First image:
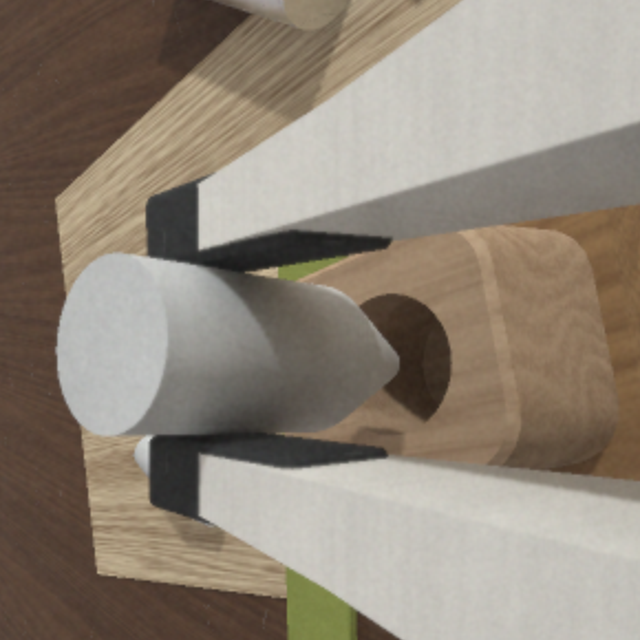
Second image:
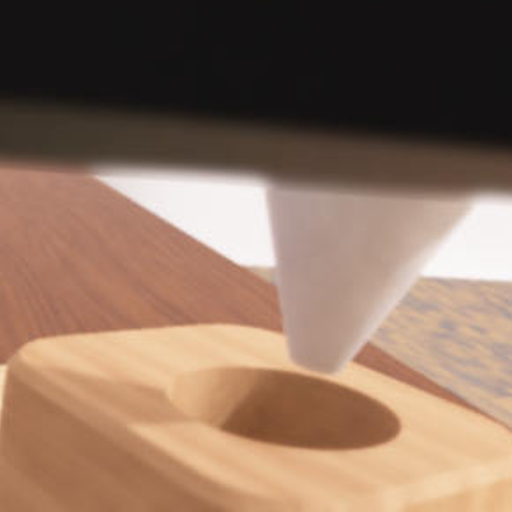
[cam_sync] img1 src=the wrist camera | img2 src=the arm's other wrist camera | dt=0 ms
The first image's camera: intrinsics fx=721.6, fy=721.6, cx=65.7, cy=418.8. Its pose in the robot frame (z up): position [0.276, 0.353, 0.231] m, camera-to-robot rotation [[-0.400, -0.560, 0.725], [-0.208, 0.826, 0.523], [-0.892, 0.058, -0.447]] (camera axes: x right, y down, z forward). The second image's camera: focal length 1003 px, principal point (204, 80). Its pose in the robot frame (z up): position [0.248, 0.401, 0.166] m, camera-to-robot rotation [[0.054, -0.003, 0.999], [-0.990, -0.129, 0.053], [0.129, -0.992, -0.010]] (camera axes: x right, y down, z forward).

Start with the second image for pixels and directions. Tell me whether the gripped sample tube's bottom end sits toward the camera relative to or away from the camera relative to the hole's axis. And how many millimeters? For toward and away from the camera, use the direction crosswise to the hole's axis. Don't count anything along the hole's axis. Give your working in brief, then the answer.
The second image: tip at (314, 362), hole at (283, 404)
The first image: tip at (384, 364), hole at (386, 365)
Let g be the gap along the axis, d the offset away from the second image's camera, and s the offset to the right in the second image
s ≈ 2.4 mm
In the second image it looks 4.0 mm out along the axis: 0.95 g + 0.3 d = 4.0
In the first image it looks -0.1 mm across the axis (down is positive): -0.59 d - 0.8 s = -0.1
Solving: g = 5.2 mm, d = -3.1 mm
Answer: Toward, 3.1 mm
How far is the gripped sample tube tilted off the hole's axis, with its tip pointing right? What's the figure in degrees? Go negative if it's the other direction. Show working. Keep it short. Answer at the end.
Tip at (314, 362)
10 mm back along its center line: (342, 257)
If it were straight, that would be at (329, 253)
The difference has a component of 13.7 px right
At about 11.2 px/mm, that's 13.7 / 11.2 = 1.2 mm
Its tail end leans asin(1.2 / 10) = 7° that way, so its tip points left
Answer: -7
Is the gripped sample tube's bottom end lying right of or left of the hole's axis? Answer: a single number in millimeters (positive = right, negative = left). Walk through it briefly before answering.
Tip at (314, 362), hole at (283, 404)
Gap along the axis ≈ 5.2 mm
Pushed straight in, it lands at (307, 419)
Its miss has a component of 26.1 px right
Scale that way ≈ 10.91 px/mm
Offset = 26.1 / 10.91 = 2.4 mm
Answer: +2.4
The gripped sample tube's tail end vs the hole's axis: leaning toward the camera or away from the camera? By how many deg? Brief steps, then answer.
Tip at (314, 362)
10 mm back along its center line: (342, 257)
If it were straight, that would be at (329, 253)
The difference has a component of 1.2 px toward the camera
At about 1.84 px/mm, that's 1.2 / 1.84 = 0.7 mm
Its tail end leans asin(0.7 / 10) = 4° that way, so its tip points away from the camera
Answer: Toward, 4 degrees
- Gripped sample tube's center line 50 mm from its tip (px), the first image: (118, 346)
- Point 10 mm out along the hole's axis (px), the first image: (340, 366)
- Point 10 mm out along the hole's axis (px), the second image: (296, 299)
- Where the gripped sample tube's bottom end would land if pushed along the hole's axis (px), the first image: (408, 363)
